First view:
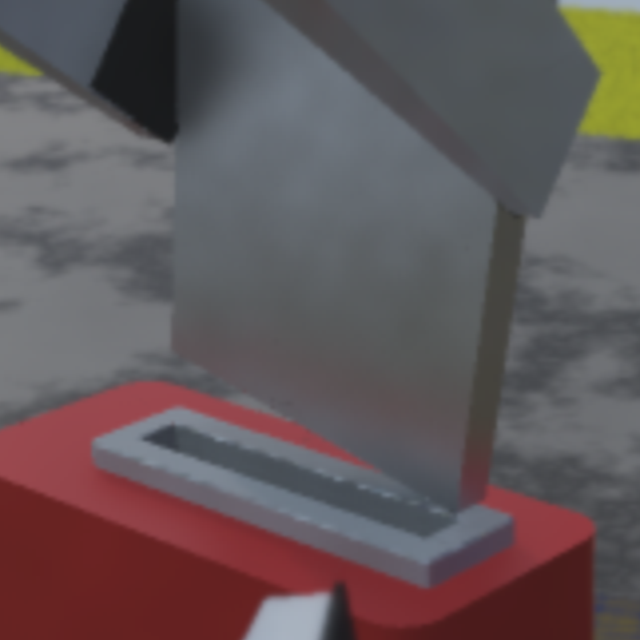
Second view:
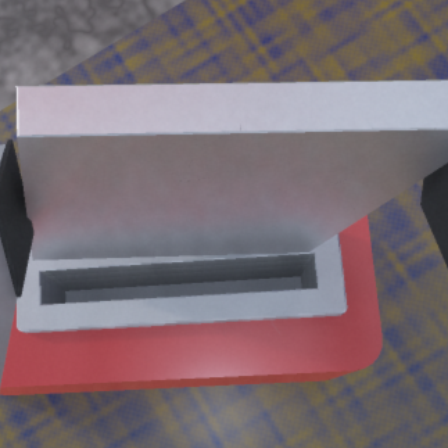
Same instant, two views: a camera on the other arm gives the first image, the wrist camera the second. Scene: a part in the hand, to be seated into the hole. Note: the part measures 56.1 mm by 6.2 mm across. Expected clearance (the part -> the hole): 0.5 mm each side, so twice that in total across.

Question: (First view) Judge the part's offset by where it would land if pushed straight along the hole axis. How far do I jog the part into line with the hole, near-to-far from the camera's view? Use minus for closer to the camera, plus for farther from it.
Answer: -4.7 mm
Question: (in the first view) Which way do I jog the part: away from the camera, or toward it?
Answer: toward
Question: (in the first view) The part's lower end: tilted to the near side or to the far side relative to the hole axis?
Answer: far side
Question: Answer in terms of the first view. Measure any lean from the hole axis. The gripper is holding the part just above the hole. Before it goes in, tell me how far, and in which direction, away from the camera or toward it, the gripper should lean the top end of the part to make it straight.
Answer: 9 degrees, away from the camera
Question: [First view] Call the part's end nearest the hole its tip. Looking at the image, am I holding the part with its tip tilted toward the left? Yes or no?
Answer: Yes
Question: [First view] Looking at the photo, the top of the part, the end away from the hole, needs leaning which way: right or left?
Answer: left
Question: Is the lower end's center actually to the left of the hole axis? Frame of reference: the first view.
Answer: no
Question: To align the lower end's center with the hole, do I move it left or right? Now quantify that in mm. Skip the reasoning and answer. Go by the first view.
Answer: left, 4.9 mm
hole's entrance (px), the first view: (290, 476)
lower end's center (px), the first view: (321, 423)
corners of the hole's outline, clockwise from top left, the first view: (138, 437), (174, 423), (461, 519), (424, 537)
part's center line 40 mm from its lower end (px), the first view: (343, 145)
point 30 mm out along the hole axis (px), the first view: (272, 263)
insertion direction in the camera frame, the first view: [0.03, 0.85, 0.53]
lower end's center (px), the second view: (171, 241)
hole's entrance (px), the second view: (175, 279)
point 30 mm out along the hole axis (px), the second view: (165, 251)
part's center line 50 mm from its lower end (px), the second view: (220, 168)
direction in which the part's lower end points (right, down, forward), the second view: [-0.06, 0.24, 0.97]
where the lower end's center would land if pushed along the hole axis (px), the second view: (172, 247)
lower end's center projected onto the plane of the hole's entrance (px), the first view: (324, 461)
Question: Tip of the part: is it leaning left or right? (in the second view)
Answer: Left.
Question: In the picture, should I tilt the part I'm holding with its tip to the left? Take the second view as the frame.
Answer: No
